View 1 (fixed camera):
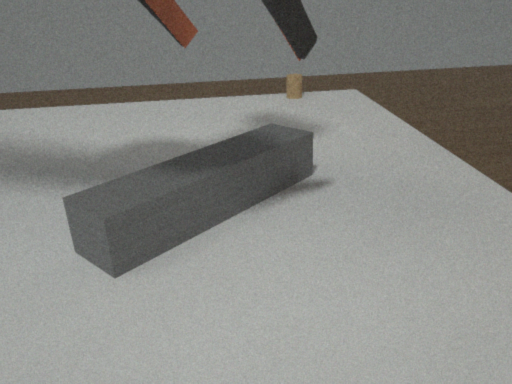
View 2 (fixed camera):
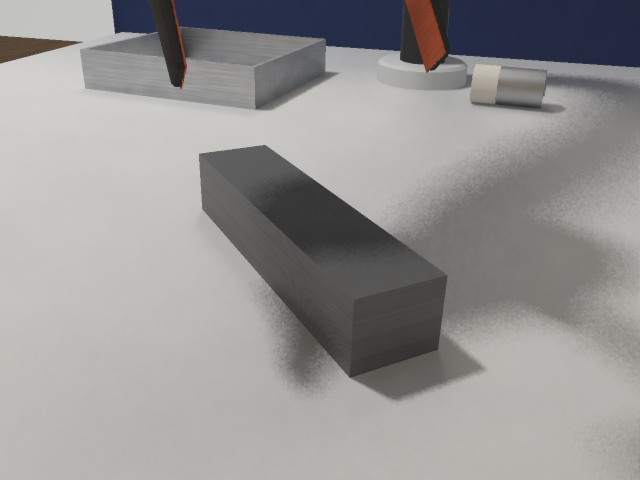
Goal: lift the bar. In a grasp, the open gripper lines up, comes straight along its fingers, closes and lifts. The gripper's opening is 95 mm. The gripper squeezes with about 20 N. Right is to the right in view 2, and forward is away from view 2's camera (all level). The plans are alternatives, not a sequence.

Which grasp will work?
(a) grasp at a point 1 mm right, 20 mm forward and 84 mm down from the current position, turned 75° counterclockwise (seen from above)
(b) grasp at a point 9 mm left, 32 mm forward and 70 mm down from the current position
(b)
